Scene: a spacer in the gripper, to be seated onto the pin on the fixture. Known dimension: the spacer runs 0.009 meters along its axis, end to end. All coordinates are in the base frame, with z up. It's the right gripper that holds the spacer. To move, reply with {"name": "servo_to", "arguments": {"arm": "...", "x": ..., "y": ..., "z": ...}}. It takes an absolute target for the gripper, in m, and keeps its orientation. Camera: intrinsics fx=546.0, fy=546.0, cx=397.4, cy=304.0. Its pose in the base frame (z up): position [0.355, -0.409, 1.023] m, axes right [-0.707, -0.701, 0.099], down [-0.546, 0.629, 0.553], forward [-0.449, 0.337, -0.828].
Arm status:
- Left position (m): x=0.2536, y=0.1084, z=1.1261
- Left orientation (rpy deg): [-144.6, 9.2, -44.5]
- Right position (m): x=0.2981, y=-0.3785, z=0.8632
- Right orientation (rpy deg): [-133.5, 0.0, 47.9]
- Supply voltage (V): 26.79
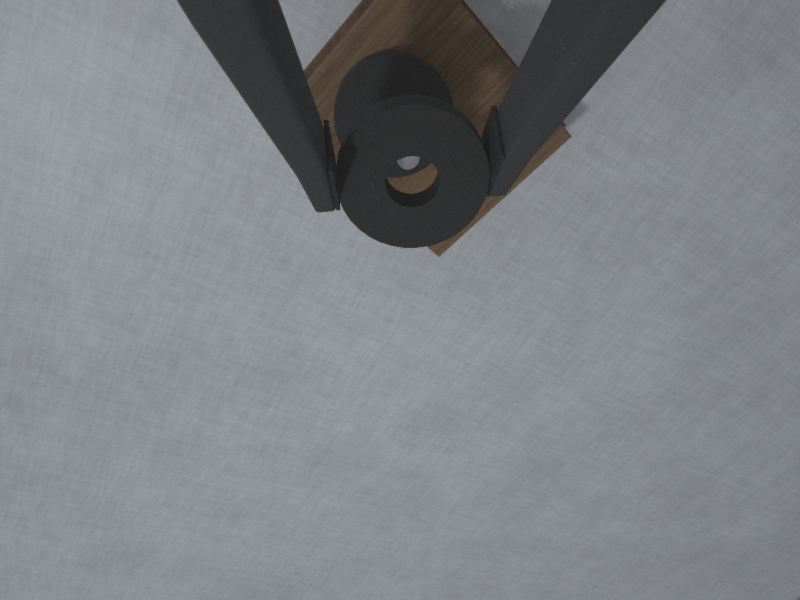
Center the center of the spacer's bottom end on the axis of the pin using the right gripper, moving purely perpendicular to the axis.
{"name": "servo_to", "arguments": {"arm": "right", "x": 0.3004, "y": -0.3798, "z": 0.8632}}

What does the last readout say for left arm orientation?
[-144.6, 9.2, -44.5]

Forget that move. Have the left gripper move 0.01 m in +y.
{"name": "servo_to", "arguments": {"arm": "left", "x": 0.2536, "y": 0.1184, "z": 1.1261}}
